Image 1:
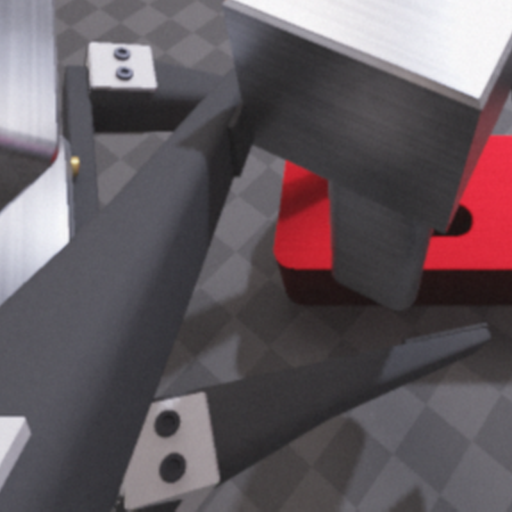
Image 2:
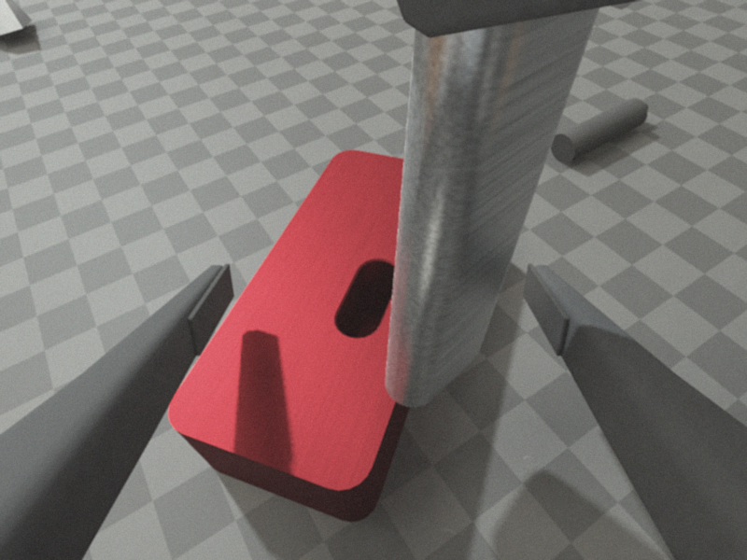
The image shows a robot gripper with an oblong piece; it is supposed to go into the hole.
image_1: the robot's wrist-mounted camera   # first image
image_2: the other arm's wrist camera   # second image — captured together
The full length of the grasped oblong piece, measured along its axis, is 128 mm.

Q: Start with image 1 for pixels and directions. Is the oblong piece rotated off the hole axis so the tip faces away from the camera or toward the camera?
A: away

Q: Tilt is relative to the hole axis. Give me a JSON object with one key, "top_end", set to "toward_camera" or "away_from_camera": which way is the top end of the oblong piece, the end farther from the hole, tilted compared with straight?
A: {"top_end": "toward_camera"}

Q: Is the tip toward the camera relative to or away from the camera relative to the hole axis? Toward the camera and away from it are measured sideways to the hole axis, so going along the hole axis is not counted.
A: toward

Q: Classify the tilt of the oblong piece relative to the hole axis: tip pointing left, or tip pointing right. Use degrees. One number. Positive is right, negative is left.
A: -4

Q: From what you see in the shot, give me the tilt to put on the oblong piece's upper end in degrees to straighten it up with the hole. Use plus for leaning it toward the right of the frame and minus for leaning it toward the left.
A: -4°

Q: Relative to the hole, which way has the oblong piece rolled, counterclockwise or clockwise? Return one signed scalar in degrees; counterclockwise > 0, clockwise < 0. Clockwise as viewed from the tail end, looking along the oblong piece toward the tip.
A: -26

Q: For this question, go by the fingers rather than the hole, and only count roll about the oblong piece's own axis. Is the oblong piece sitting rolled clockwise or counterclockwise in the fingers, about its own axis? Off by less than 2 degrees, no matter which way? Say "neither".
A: clockwise
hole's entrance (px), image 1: [430, 219]
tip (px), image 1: [374, 278]
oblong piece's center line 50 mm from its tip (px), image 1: [381, 202]
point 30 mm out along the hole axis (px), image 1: [435, 170]
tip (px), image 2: [434, 362]
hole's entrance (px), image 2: [368, 295]
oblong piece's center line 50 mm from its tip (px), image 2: [470, 201]
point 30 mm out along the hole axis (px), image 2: [360, 220]
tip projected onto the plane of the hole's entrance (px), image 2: [432, 376]
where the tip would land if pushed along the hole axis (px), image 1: [374, 288]
